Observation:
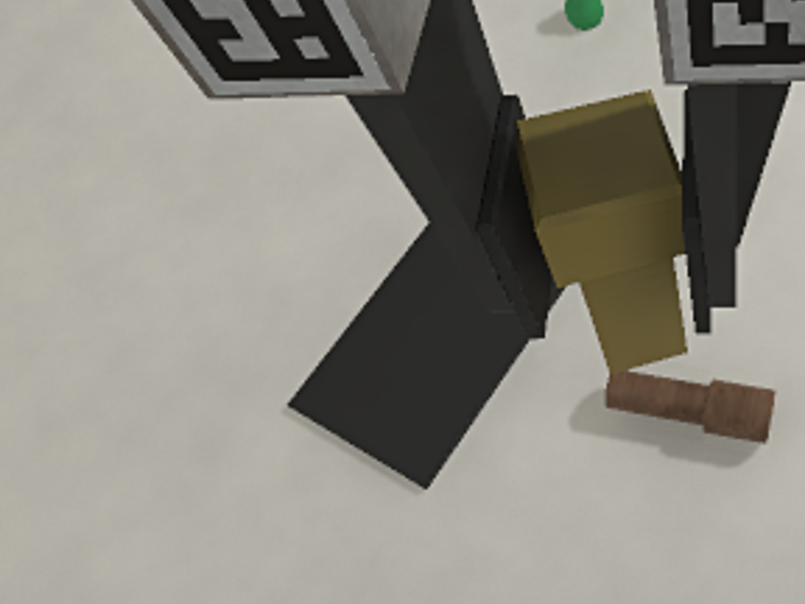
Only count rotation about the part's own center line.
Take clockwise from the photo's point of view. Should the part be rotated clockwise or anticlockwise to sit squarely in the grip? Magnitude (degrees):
Clockwise, 16°
